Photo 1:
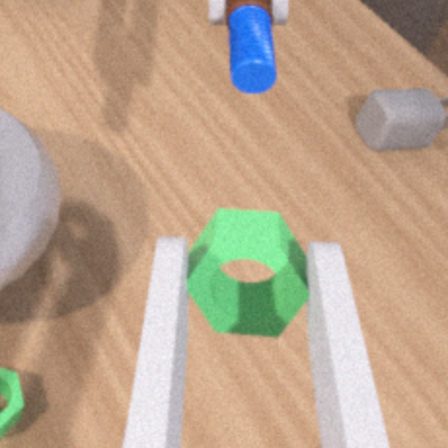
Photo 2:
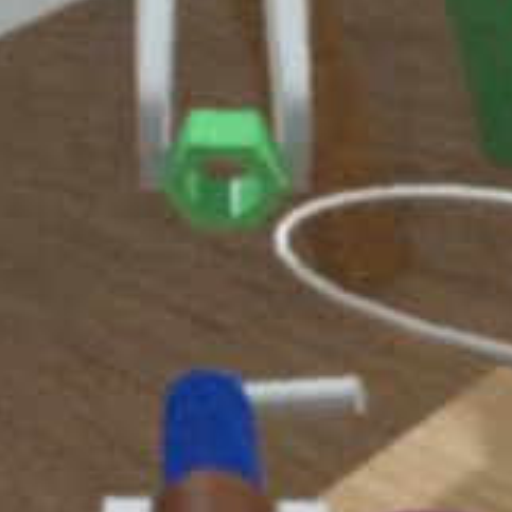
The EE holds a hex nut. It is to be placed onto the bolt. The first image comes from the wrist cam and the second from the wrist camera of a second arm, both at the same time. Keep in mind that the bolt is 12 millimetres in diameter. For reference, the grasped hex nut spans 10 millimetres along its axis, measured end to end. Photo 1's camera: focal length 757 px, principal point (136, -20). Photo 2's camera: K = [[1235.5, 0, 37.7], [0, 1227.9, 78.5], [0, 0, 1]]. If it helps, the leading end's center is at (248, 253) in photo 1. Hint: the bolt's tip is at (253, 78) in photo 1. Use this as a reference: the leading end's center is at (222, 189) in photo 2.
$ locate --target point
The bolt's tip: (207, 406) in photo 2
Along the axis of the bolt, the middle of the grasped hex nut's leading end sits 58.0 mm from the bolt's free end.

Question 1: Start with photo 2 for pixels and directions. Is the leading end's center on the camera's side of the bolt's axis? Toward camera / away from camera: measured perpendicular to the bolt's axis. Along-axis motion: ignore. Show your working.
Photo 2: leading end at (222, 189), bolt at (207, 406)
Photo 1: leading end at (248, 253), bolt at (253, 78)
Let g be the gap along the axis, d the offset away from photo 2's camera, and s the offset to the right in photo 2
s ≈ 4.4 mm
In photo 2 it looks 37.2 mm out along the axis: 0.52 g - 0.85 d + 0.02 s = 37.2
In photo 1 it looks 32.6 mm out along the axis: 0.67 g + 0.73 d - 0.09 s = 32.6
Solving: g = 58.1 mm, d = -8.1 mm
Answer: Yes
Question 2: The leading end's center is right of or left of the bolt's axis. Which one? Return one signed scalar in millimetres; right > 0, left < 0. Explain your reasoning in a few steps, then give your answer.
Leading end at (222, 189), bolt at (207, 406)
Gap along the axis ≈ 58.0 mm
Pushed straight on, it lands at (237, 350)
Its miss has a component of 33.7 px right
Scale that way ≈ 7.6 px/mm
Offset = 33.7 / 7.6 = 4.4 mm
Answer: 4.4
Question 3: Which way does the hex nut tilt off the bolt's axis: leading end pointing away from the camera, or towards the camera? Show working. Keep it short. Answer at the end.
Leading end at (222, 189)
10 mm back along its center line: (224, 154)
If it were straight, that would be at (220, 169)
The difference has a component of 15.4 px towards the camera
At about 5.09 px/mm, that's 15.4 / 5.09 = 3.0 mm
Its back end leans asin(3.0 / 10) = 17° that way, so its leading end points away from the camera
Answer: Away
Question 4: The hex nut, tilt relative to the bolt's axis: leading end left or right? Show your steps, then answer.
Leading end at (222, 189)
10 mm back along its center line: (224, 154)
If it were straight, that would be at (220, 169)
The difference has a component of 5.0 px right
At about 5.51 px/mm, that's 5.0 / 5.51 = 0.9 mm
Its back end leans asin(0.9 / 10) = 5° that way, so its leading end points left
Answer: Left
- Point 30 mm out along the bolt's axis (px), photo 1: (260, 168)
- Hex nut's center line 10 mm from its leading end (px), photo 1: (246, 289)
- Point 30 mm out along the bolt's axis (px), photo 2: (202, 304)
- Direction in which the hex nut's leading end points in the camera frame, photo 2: [-0.16, 0.56, -0.81]
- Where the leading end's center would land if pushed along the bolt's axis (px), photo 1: (238, 53)
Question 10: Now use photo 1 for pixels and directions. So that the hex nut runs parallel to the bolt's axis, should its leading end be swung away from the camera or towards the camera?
Towards
